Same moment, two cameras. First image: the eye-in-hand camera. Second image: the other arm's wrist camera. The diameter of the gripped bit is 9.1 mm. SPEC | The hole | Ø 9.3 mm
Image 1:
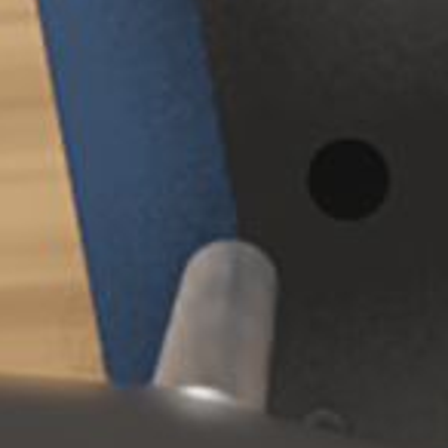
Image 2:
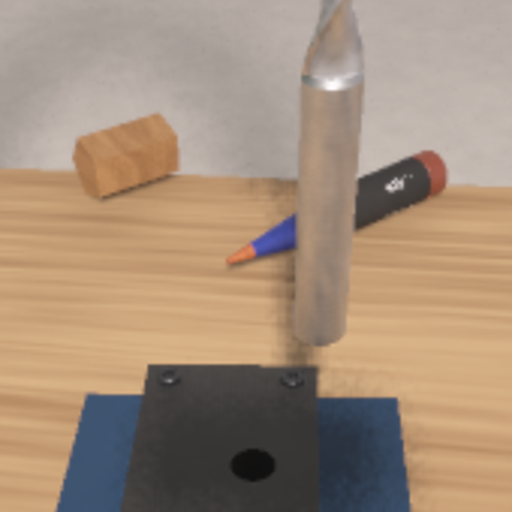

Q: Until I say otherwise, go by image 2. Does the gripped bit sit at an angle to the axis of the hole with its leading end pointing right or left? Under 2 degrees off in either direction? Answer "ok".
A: ok
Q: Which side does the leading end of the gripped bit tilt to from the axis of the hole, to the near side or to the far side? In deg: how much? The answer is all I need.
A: 0.0 degrees
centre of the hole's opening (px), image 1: [348, 179]
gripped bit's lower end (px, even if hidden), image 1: [230, 285]
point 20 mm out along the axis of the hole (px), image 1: [350, 221]
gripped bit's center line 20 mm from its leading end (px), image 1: [218, 347]
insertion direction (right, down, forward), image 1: [0.00, 0.00, 1.00]
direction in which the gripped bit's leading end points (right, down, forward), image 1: [0.00, 0.00, 1.00]
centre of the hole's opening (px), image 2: [253, 464]
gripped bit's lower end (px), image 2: [319, 334]
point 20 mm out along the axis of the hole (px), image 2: [252, 389]
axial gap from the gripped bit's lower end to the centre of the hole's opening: 32 mm
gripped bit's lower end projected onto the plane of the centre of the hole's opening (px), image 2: [312, 462]
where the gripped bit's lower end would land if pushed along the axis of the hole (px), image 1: [245, 209]
